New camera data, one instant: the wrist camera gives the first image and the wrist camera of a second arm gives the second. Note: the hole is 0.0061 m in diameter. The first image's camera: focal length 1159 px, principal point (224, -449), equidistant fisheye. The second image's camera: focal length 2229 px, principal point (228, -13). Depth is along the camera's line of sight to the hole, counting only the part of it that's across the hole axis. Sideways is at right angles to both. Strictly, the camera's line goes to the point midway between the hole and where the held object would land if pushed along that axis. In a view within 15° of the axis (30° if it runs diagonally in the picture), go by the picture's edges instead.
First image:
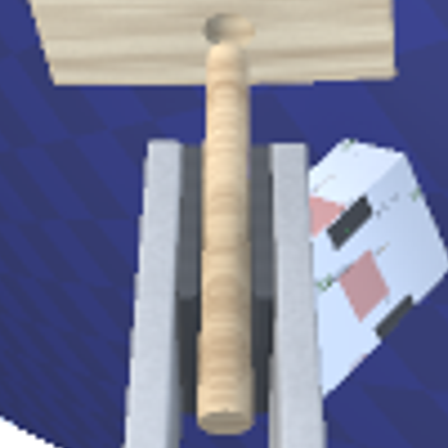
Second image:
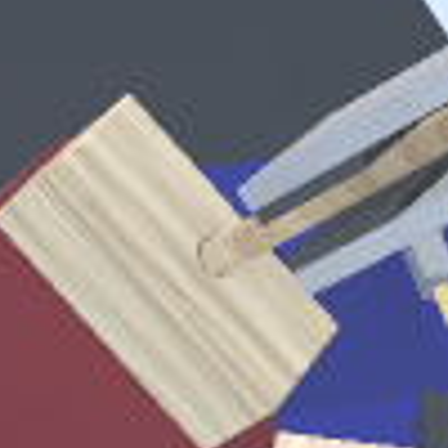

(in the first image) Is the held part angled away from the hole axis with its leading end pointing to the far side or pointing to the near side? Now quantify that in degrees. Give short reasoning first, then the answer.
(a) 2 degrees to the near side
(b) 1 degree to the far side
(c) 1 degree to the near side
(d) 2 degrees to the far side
If it were straight, the held part would be seen about 45° from end-on
It's seen about 43° from end-on
Its rear end leans 45 - 43 = 2° to the near side, so its leading end points to the far side
=> d
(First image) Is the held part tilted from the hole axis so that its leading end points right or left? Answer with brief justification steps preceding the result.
Leading end at (227, 56)
30 mm back along its center line: (226, 256)
If it were straight, that would be at (202, 261)
The difference has a component of 22.7 px right
At about 10.21 px/mm, that's 22.7 / 10.21 = 2.2 mm
Its rear end leans asin(2.2 / 30) = 4° that way, so its leading end points left
=> left
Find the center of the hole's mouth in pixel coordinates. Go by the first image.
(229, 31)
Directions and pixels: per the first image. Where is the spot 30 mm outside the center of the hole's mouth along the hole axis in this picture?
(204, 232)
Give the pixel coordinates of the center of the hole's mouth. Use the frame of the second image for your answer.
(216, 256)
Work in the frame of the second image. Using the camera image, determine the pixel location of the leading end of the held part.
(215, 258)
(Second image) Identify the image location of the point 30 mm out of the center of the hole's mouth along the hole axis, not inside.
(354, 159)
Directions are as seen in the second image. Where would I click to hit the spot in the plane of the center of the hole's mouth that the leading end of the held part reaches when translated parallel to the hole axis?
(206, 264)
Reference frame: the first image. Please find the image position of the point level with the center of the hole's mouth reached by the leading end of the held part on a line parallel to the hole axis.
(229, 44)
